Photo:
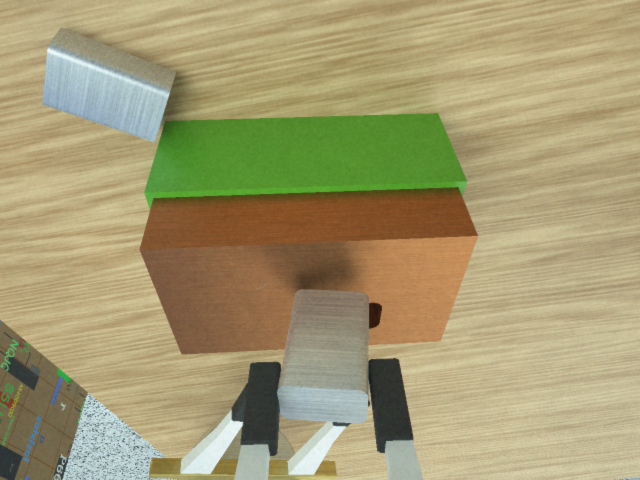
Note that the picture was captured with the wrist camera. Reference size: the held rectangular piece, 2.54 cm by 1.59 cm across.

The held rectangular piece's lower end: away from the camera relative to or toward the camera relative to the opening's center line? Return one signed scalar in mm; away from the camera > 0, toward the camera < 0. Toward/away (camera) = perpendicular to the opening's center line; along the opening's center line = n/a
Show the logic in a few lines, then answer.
Tip at x=331, y=307, opening at x=345, y=317
Gap along the axis ≈ 5.8 mm
Pushed straight in, it lands at x=330, y=293
Its miss has a component of 25.0 px toward the camera
Scale that way ≈ 1.57 px/mm
Offset = 25.0 / 1.57 = 15.9 mm
Final answer: -15.9
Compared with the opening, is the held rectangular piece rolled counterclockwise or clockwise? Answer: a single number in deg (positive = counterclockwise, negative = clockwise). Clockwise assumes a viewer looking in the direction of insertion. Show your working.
Across its tip, its midline runs from x=295, y=305 to x=368, y=308
Matched to the opening, that would run from x=295, y=304 to x=368, y=309
So it's rolled about 2° counterclockwise
Final answer: 2
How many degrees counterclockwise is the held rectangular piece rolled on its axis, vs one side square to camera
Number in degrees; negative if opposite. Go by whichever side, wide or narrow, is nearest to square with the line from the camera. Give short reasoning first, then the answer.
Across its tip, its midline runs from x=295, y=305 to x=368, y=308
Square to the camera, that would run from x=295, y=303 to x=368, y=310
So it's rolled about 4° counterclockwise
Final answer: 4
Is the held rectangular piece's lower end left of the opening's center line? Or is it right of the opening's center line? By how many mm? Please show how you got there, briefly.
Tip at x=331, y=307, opening at x=345, y=317
Gap along the axis ≈ 5.8 mm
Pushed straight in, it lands at x=330, y=293
Its miss has a component of 12.5 px left
Scale that way ≈ 2.71 px/mm
Offset = 12.5 / 2.71 = 4.6 mm
Final answer: left, 4.6 mm
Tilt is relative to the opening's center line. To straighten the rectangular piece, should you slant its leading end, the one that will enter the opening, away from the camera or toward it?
toward
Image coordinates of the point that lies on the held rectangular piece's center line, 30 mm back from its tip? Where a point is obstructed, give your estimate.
x=325, y=379
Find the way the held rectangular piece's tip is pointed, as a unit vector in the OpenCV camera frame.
[0.09, -0.60, 0.80]
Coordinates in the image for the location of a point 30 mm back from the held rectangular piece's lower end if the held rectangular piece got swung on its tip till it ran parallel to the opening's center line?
x=339, y=388
